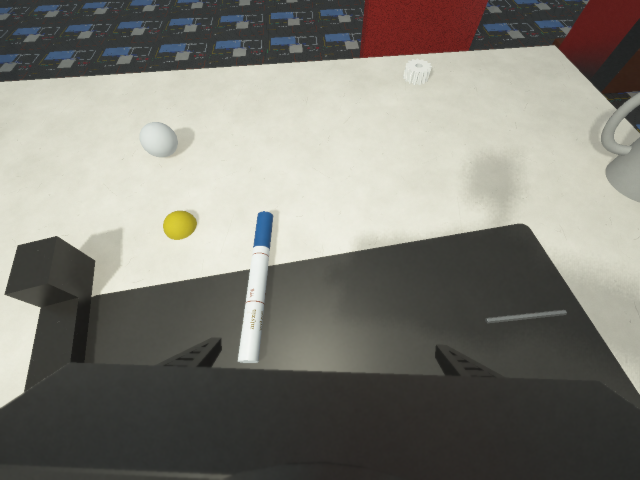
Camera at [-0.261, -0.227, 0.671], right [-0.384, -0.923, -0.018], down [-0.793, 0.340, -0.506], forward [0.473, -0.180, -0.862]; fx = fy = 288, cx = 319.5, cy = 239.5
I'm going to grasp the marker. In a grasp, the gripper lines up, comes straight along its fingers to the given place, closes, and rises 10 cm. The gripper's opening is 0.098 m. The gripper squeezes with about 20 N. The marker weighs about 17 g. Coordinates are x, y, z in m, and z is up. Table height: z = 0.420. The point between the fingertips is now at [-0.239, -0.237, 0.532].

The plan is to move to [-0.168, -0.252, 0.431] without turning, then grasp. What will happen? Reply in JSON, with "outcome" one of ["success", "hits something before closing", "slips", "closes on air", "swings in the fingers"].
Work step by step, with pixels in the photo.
Open fingertips: [255, 282] and [365, 284]
Their height above the table: 0.011 m
Way in: a finger hits the marker at [253, 288].
Answer: {"outcome": "hits something before closing"}
